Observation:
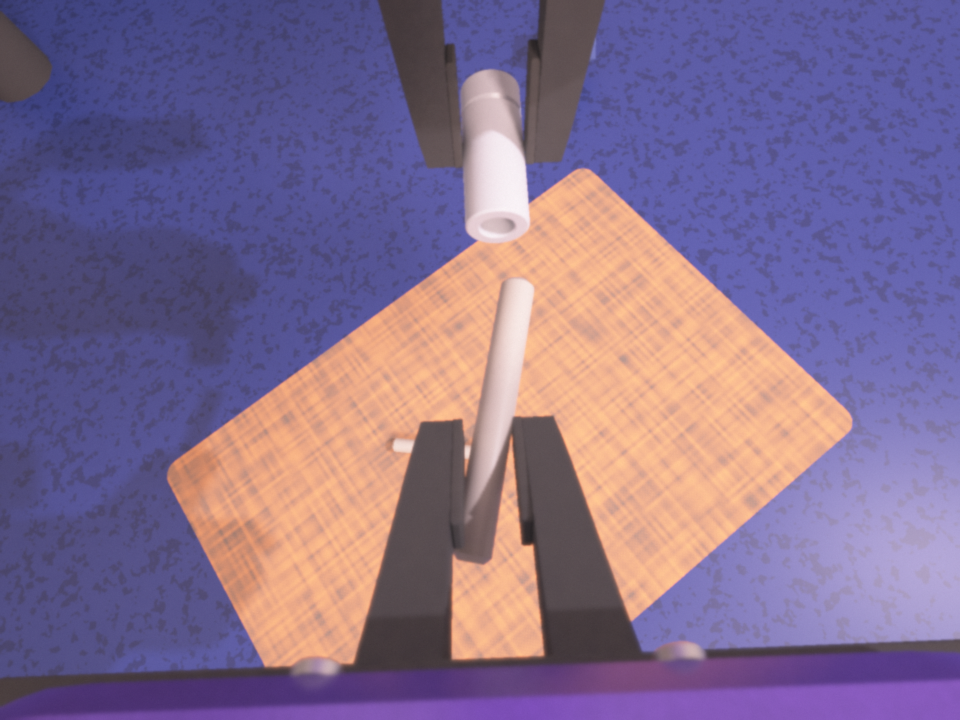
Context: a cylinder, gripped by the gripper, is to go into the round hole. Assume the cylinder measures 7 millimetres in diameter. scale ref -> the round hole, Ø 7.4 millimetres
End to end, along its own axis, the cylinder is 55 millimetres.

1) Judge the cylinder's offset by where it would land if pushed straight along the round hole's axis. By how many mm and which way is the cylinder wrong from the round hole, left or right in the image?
3.5 mm right

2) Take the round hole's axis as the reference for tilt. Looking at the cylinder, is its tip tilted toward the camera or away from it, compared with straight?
away

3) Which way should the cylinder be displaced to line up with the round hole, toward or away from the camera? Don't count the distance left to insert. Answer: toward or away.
toward

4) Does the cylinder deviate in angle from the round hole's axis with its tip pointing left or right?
Right

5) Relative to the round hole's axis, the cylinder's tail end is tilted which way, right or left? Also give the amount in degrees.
Left, 12°

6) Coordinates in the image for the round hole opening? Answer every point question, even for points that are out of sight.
(497, 227)

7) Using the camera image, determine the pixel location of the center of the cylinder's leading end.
(518, 282)

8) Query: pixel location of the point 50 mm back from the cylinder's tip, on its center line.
(475, 533)

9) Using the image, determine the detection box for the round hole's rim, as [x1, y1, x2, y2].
[480, 218, 515, 236]

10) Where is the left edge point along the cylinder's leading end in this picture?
(507, 281)

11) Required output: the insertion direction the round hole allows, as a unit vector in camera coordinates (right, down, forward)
[-0.04, -0.96, 0.28]

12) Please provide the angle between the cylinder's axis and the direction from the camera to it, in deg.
59°

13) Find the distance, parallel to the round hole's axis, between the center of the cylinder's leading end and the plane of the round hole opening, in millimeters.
12.0 mm

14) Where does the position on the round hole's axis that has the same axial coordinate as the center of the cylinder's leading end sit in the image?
(500, 279)

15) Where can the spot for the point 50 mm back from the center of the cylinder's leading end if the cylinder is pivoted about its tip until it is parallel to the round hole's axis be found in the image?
(535, 537)

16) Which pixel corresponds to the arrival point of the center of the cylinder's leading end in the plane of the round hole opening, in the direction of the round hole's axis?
(514, 231)

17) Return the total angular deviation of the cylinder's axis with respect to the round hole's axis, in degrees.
14°
